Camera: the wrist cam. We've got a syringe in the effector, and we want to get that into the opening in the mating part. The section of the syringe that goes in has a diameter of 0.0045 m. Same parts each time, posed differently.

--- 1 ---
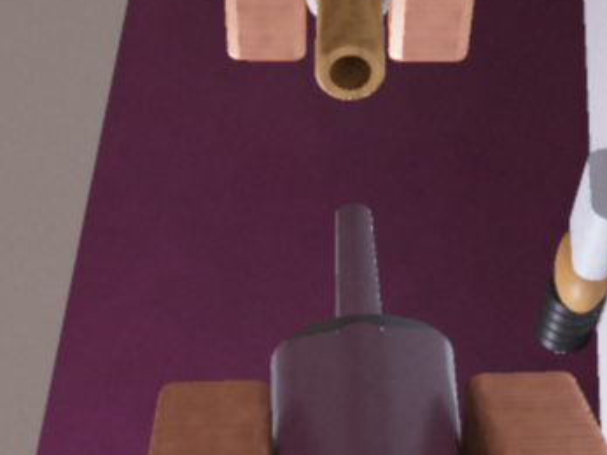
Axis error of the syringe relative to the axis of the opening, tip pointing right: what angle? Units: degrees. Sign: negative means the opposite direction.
-2

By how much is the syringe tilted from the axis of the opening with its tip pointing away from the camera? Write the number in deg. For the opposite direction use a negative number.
-11

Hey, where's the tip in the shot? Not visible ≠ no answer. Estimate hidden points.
(353, 214)

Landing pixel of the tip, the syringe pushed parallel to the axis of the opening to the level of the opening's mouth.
(352, 59)

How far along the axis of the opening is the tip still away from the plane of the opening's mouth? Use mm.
25.8 mm

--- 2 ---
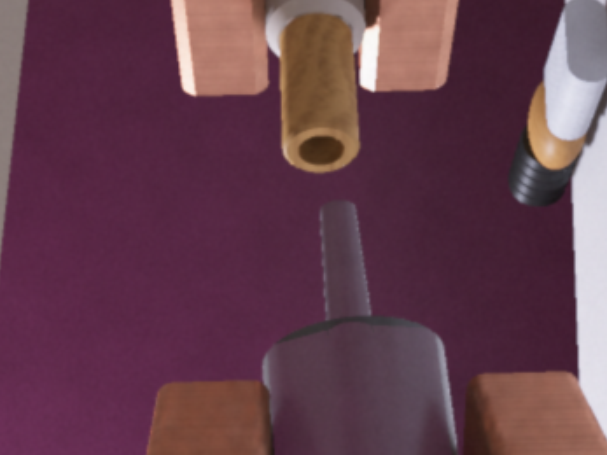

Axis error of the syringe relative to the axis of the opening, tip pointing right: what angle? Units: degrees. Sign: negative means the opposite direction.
-2

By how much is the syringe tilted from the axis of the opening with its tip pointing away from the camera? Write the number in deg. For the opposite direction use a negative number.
-2

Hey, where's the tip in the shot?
(337, 210)

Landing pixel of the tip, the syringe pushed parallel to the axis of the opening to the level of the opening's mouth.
(334, 144)

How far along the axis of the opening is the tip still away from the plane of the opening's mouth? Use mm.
8.4 mm
